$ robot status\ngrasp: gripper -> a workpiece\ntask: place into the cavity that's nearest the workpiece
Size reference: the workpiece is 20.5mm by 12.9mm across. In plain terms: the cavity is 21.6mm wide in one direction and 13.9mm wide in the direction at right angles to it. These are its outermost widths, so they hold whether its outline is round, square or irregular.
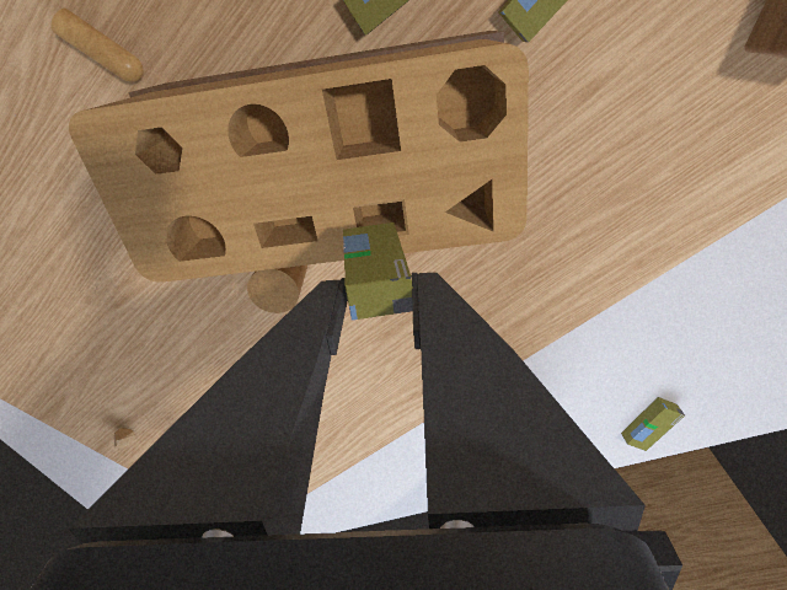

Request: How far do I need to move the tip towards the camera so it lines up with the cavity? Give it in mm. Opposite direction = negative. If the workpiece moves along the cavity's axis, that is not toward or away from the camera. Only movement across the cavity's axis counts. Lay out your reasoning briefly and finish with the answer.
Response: Tip at (370, 240), cavity at (379, 220)
Gap along the axis ≈ 17.8 mm
Pushed straight in, it lands at (373, 223)
Its miss has a component of 4.0 px further from the camera
Scale that way ≈ 2.13 px/mm
Offset = 4.0 / 2.13 = 1.9 mm
Answer: 1.9
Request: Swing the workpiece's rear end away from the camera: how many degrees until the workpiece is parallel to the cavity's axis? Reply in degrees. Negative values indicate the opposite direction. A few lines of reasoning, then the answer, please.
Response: If it were straight, the workpiece would be seen about 25° from end-on
It's seen about 23° from end-on
Its rear end leans 25 - 23 = 2° nearer to the camera, so its tip points further from the camera
Answer: 2
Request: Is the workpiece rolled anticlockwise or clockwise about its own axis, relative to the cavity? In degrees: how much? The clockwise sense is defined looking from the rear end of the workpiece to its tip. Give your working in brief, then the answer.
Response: Across its tip, its midline runs from (345, 243) to (395, 236)
Matched to the cavity, that would run from (345, 244) to (395, 235)
So it's rolled about 2° clockwise
Answer: Clockwise, 2 degrees
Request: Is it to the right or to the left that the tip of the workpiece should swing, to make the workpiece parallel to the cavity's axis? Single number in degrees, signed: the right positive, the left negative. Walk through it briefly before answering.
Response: Tip at (370, 240)
30 mm back along its center line: (376, 273)
If it were straight, that would be at (364, 275)
The difference has a component of 10.9 px to the right
At about 2.87 px/mm, that's 10.9 / 2.87 = 3.8 mm
Its rear end leans asin(3.8 / 30) = 7° that way, so its tip points to the left
Answer: 7
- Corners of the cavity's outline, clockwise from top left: (352, 208), (401, 202), (405, 232), (358, 238)
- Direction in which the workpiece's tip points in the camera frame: [-0.11, -0.49, 0.87]
